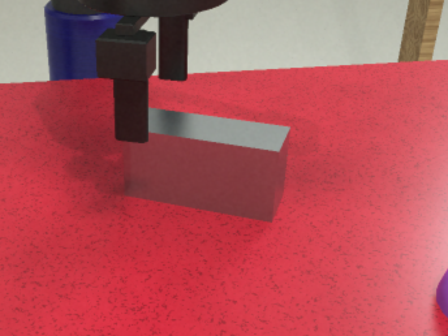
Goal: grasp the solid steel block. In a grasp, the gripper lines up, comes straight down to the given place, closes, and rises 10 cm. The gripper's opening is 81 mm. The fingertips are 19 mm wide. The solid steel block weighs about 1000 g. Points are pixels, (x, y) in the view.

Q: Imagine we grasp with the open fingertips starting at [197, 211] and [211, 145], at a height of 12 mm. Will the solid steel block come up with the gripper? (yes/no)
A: yes
